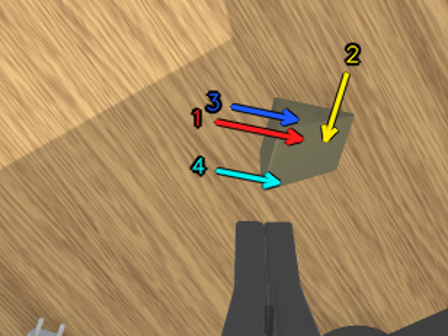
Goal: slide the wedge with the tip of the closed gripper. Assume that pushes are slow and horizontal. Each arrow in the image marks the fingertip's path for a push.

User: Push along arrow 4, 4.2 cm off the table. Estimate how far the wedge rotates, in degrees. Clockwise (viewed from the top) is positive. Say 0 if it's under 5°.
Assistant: -24

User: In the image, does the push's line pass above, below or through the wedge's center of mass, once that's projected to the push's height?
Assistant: Below it

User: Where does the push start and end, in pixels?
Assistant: From (218, 170) to (277, 182)
